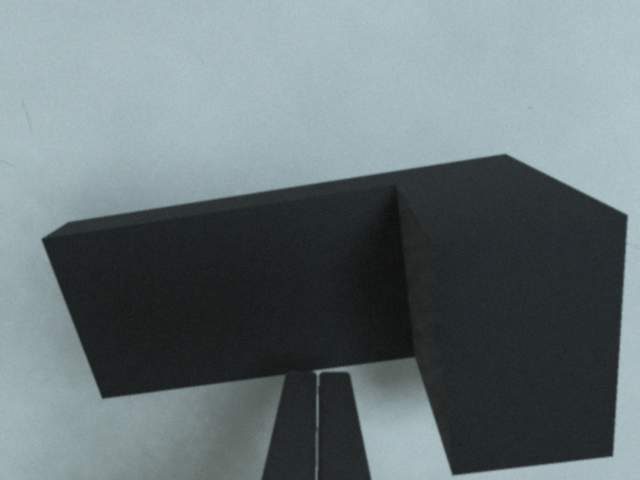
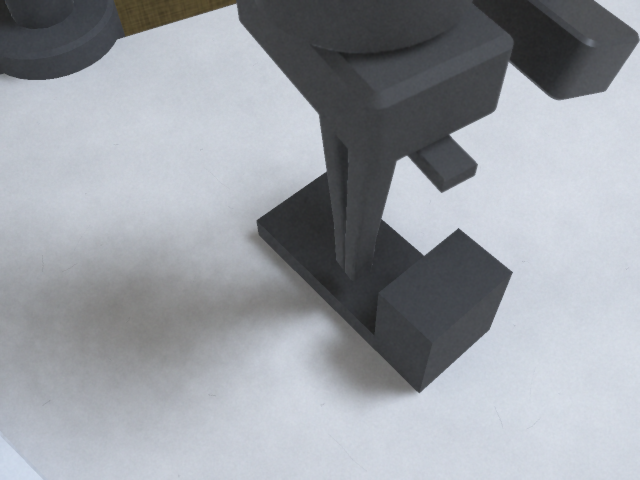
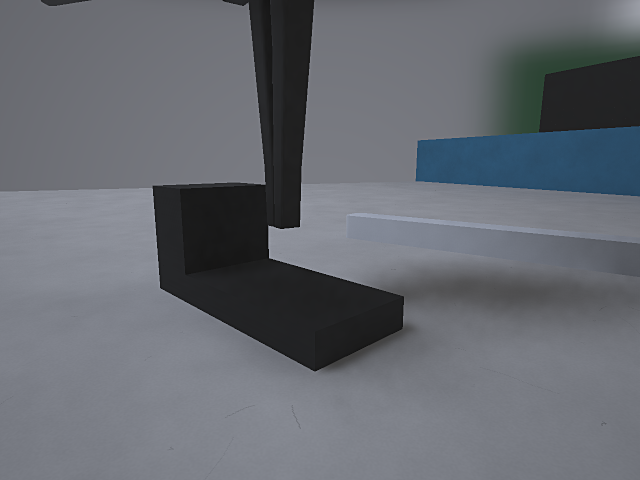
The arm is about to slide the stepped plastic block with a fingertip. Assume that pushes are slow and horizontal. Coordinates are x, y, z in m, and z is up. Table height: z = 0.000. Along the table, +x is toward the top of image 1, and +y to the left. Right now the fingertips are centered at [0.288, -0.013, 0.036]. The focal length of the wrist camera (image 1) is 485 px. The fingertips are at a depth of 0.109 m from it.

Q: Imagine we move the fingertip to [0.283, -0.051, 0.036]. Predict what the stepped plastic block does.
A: It slides, and turns counterclockwise by about 15° (seen from above).

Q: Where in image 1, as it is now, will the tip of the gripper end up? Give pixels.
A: [482, 412]

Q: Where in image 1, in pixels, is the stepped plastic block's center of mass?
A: [368, 290]

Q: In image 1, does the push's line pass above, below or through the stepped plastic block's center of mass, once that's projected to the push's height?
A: Below it
